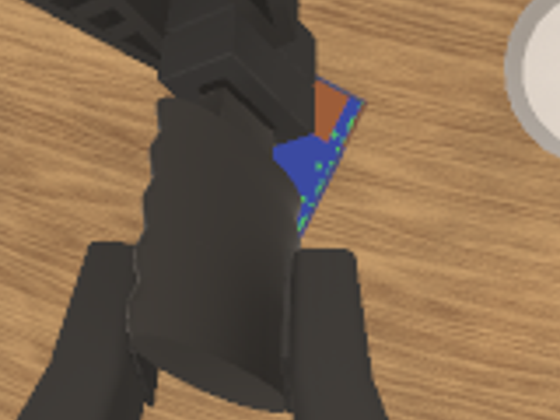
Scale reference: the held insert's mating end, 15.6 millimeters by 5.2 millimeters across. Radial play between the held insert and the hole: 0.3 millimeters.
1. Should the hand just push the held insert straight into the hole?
Yes. It's lined up and straight, so slide it straight in.
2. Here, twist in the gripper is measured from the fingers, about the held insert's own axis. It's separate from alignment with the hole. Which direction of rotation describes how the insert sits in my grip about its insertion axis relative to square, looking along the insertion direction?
Counterclockwise
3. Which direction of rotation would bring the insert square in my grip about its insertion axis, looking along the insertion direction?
Clockwise
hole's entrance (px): (237, 109)
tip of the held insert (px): (237, 114)
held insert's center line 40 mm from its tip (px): (219, 330)
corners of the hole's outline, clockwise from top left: (196, 89), (224, 78), (277, 129), (250, 138)
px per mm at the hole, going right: 5.8
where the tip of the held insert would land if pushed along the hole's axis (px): (237, 109)
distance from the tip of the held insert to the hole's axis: 0.0 mm
